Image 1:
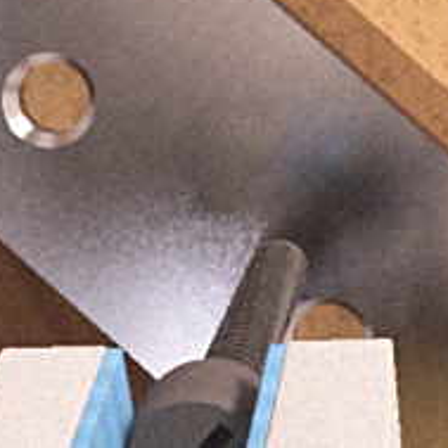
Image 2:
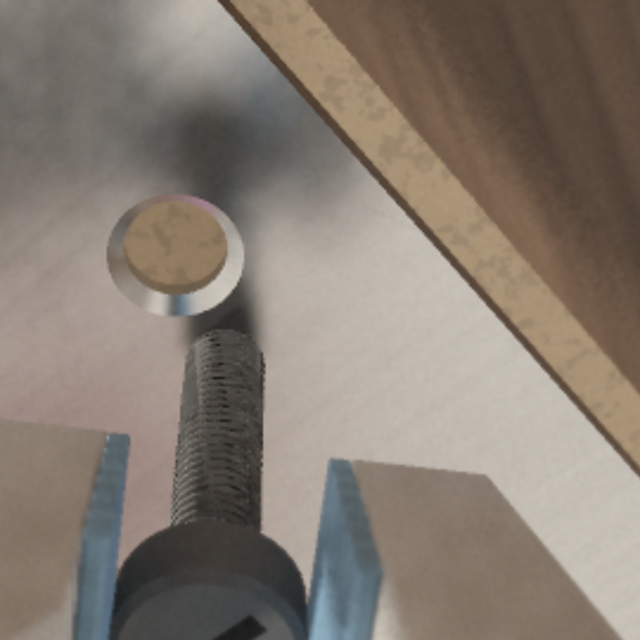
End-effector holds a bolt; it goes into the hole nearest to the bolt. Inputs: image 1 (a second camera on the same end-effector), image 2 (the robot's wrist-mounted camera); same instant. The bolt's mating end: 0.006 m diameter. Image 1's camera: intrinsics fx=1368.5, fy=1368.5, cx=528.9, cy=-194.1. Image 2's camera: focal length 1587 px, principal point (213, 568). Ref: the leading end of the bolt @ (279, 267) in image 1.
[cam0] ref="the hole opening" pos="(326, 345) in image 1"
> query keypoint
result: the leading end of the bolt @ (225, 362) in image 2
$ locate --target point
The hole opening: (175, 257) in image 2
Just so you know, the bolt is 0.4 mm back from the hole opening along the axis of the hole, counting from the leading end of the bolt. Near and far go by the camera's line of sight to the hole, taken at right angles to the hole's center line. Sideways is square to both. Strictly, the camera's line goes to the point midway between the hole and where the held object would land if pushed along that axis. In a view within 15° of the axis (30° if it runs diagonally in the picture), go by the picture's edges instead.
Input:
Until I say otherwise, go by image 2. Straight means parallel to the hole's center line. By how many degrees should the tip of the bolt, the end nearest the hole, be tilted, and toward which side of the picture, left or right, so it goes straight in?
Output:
2° to the left
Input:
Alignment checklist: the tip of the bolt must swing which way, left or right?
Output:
left
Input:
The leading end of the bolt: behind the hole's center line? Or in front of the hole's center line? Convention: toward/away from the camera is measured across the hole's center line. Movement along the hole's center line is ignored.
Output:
behind
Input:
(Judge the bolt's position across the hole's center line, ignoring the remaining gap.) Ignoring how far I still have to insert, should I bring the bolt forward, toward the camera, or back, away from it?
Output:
I should bring it forward.
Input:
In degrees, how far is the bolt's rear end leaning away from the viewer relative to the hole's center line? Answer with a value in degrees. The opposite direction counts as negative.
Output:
-5
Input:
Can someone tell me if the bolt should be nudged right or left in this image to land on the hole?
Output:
It should be nudged left.
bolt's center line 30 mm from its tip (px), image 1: (209, 430)
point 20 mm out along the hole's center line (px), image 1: (280, 441)
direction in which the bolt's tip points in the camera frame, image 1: [0.00, -0.10, 1.00]
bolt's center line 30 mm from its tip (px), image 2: (209, 606)
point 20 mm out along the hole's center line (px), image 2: (170, 419)
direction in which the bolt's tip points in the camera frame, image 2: [0.04, -0.58, 0.81]
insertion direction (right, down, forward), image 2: [0.00, -0.65, 0.76]
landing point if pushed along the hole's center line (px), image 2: (225, 360)
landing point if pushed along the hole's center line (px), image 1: (280, 265)
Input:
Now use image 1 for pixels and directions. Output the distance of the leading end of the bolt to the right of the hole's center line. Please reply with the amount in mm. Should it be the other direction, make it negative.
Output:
-8.0
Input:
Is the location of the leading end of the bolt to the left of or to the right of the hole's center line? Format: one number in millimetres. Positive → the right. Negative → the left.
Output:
-8.0
